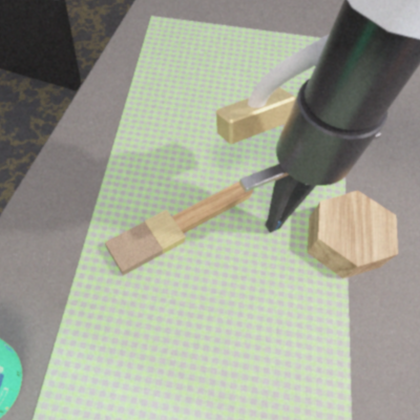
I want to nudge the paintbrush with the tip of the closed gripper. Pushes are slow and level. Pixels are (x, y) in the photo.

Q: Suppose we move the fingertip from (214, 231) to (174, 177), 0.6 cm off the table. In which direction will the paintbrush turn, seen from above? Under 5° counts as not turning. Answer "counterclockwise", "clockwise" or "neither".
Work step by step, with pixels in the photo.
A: In the photo, it goes mostly up.
The center of mass is at (175, 226).
The push's line passes right of the center of mass.
Pushing up, right of the center of mass, turns it counterclockwise.
Answer: counterclockwise
